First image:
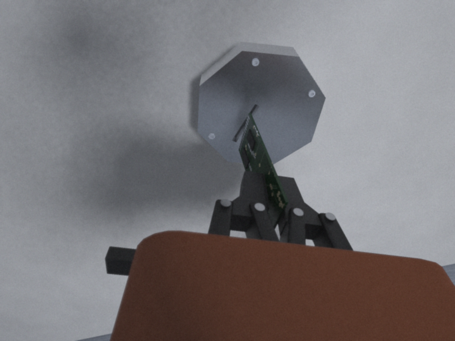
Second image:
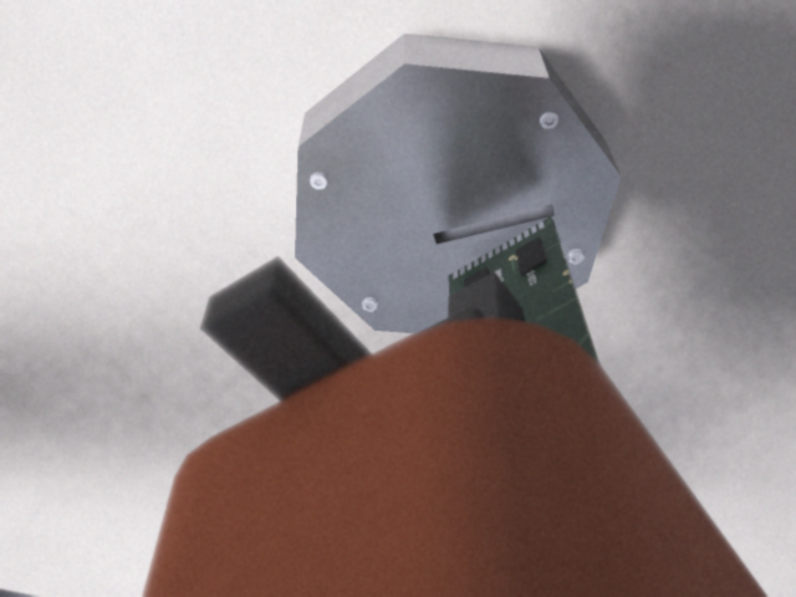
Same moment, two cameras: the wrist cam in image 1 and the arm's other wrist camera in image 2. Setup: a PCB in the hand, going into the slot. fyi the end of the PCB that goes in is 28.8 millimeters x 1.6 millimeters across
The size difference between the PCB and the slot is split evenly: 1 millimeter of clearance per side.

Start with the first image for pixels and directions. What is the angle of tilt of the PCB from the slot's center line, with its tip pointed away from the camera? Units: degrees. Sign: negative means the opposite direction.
-7
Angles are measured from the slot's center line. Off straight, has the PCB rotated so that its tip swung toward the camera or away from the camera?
Toward the camera
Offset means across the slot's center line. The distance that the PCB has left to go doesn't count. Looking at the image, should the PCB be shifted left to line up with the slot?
No
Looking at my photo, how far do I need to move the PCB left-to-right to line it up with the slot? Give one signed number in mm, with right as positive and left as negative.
+1.0 mm
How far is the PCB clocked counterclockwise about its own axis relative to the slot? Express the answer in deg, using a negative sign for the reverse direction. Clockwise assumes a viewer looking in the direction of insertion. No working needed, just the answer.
+18
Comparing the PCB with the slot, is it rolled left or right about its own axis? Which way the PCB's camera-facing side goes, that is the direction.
left
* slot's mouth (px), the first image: (245, 124)
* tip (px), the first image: (244, 132)
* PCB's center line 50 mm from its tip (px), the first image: (265, 190)
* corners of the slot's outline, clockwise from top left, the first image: (255, 104), (259, 106), (236, 142), (231, 140)
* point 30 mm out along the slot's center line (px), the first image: (247, 150)
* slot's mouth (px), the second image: (493, 224)
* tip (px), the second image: (500, 248)
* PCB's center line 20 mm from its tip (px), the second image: (505, 284)
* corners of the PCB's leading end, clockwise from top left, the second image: (448, 274), (550, 215), (554, 221), (452, 279)
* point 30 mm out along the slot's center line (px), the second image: (505, 298)
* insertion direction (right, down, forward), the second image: [0.00, -0.63, 0.78]
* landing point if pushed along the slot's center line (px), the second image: (496, 226)
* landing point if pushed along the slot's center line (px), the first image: (243, 124)
